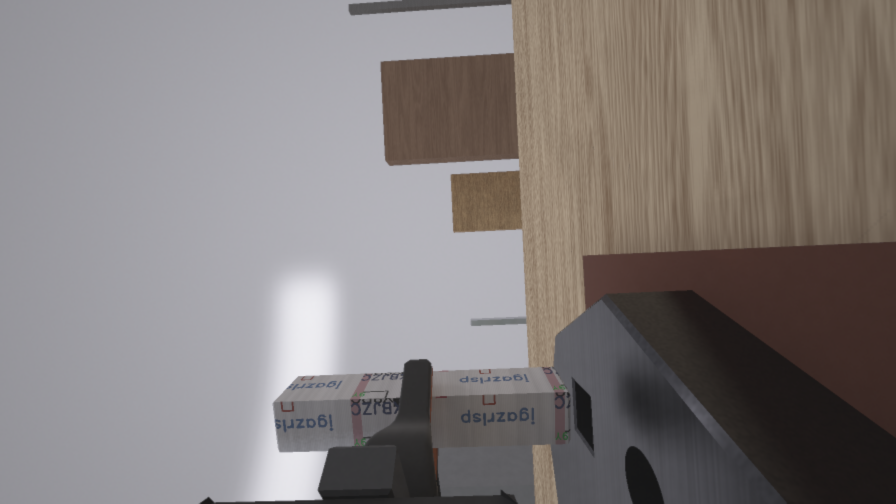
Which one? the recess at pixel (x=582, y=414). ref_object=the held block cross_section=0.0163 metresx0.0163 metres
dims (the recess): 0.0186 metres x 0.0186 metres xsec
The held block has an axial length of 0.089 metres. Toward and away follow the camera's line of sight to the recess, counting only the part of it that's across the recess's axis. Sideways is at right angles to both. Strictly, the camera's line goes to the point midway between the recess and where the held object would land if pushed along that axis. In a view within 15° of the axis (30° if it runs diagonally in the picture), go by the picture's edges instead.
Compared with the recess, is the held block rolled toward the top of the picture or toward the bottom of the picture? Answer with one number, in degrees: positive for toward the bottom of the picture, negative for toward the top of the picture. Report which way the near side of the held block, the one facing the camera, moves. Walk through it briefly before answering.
Across its tip, its midline runs from [562, 381] to [563, 424]
Matched to the recess, that would run from [561, 379] to [564, 426]
So it's rolled about 8° toward the bottom of the picture
So: 8
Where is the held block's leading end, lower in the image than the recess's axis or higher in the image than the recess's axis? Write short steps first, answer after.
Tip at [563, 402], recess at [582, 414]
Gap along the axis ≈ 10.8 mm
Pushed straight in, it lands at [597, 401]
Its miss has a component of 12.1 px toward the top of the picture
Scale that way ≈ 3.31 px/mm
Offset = 12.1 / 3.31 = 3.7 mm
So: Higher
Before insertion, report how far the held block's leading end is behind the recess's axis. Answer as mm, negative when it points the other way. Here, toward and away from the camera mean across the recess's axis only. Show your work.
Tip at [563, 402], recess at [582, 414]
Gap along the axis ≈ 10.8 mm
Pushed straight in, it lands at [597, 401]
Its miss has a component of 17.7 px toward the viewer
Scale that way ≈ 0.94 px/mm
Offset = 17.7 / 0.94 = 18.8 mm
So: -18.8
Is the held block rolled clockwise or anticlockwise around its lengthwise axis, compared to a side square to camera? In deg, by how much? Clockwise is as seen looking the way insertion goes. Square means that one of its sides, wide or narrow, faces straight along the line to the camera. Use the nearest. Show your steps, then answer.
Across its tip, its midline runs from [562, 381] to [563, 424]
Square to the camera, that would run from [559, 378] to [566, 428]
So it's rolled about 31° clockwise
So: 31° clockwise
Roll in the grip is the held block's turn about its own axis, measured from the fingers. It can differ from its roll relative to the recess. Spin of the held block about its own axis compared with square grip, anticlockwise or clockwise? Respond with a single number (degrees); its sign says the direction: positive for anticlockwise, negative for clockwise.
27
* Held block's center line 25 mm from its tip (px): [483, 405]
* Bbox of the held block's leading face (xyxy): [556, 370, 570, 438]
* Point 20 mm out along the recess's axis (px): [526, 416]
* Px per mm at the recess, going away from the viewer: 0.8
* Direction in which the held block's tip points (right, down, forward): [1.00, -0.05, -0.03]
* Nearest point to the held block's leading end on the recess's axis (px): [551, 415]
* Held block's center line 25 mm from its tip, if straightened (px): [483, 405]
